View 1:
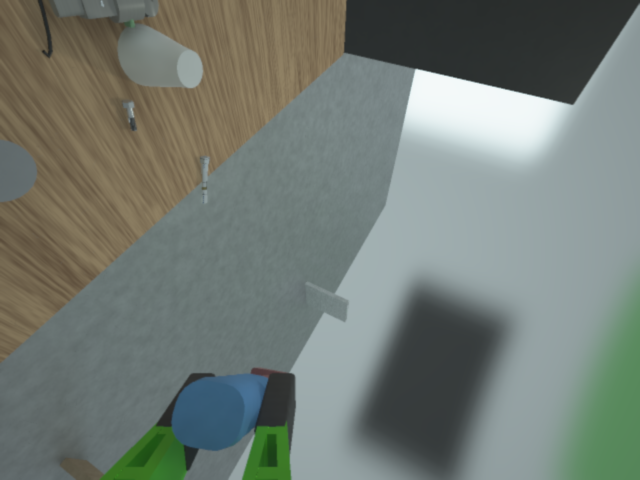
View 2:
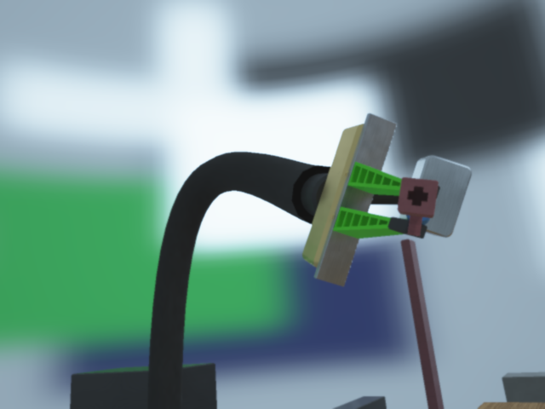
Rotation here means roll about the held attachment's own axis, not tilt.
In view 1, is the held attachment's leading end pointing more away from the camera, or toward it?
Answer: Away
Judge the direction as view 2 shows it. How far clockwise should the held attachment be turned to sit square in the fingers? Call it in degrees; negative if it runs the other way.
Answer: 9.7
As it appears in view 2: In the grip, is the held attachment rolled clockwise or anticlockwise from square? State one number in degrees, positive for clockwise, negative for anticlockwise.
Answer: -9.7
